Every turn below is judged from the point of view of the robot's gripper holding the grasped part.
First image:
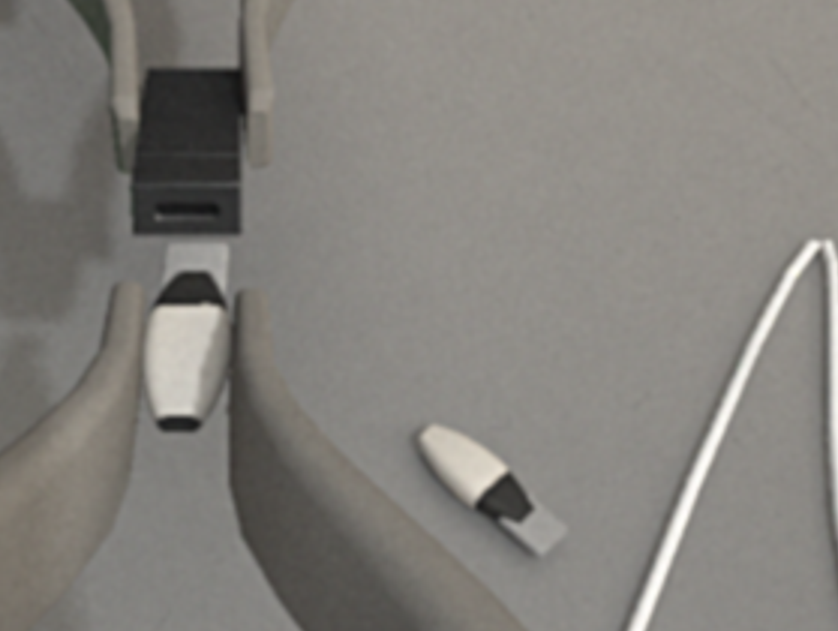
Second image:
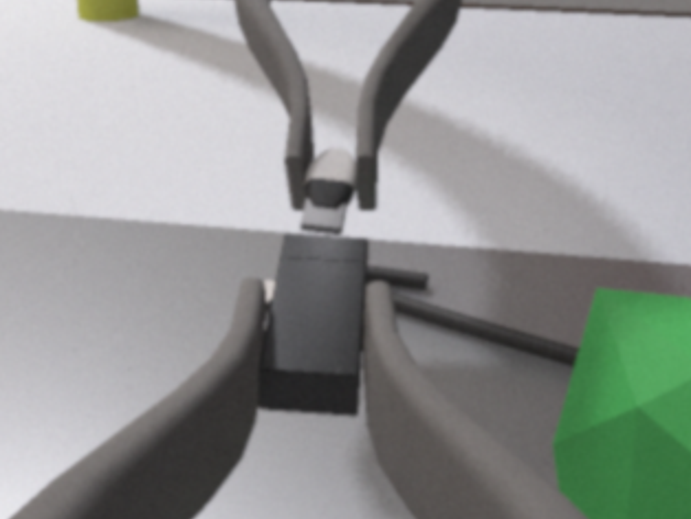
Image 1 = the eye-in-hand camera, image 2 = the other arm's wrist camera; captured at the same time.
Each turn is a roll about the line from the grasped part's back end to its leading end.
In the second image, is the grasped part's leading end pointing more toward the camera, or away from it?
toward
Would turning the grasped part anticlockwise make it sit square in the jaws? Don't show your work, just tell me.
no
